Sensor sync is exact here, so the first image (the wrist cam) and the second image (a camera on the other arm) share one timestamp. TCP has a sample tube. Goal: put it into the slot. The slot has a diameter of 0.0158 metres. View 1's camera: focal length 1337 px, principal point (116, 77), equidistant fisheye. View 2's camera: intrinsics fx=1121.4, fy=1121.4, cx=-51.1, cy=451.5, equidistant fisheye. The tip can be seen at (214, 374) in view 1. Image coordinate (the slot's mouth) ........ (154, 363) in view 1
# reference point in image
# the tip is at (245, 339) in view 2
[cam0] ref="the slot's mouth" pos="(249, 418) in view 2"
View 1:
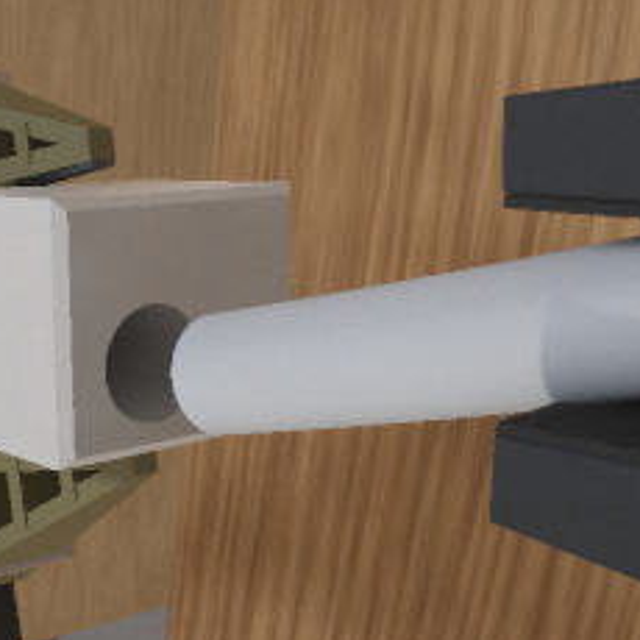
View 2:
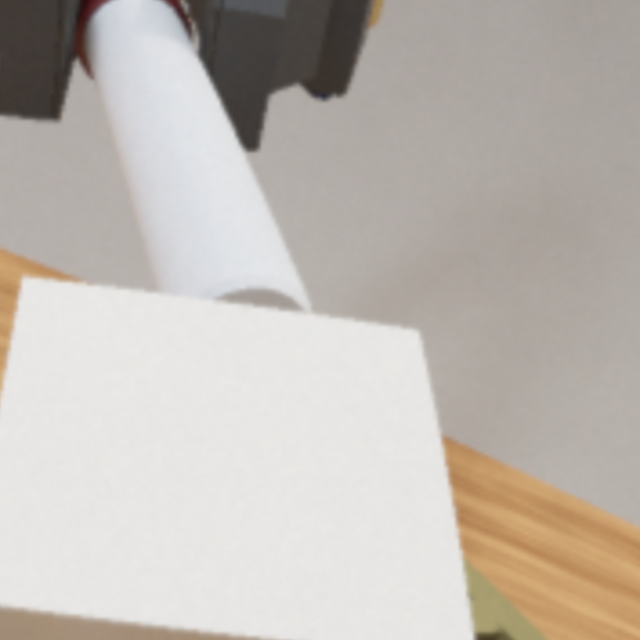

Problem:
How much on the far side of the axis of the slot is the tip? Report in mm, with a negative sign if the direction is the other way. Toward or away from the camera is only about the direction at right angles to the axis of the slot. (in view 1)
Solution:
0
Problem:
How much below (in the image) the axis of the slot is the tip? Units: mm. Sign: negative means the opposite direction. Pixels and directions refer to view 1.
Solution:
0
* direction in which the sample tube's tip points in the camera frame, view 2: [0.04, 0.73, -0.68]
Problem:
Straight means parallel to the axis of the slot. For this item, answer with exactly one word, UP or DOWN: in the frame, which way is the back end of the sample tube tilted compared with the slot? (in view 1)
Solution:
UP
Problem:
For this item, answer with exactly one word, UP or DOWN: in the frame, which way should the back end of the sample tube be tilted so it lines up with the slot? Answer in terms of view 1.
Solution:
DOWN
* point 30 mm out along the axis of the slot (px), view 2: (239, 231)
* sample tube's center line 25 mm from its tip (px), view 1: (363, 357)
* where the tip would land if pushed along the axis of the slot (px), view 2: (249, 419)
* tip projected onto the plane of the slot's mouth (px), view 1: (155, 363)
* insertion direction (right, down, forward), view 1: [-0.61, 0.04, 0.79]
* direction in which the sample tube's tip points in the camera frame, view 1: [-0.60, 0.24, 0.77]
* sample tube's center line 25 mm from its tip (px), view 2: (195, 199)
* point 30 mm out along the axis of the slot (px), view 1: (321, 395)
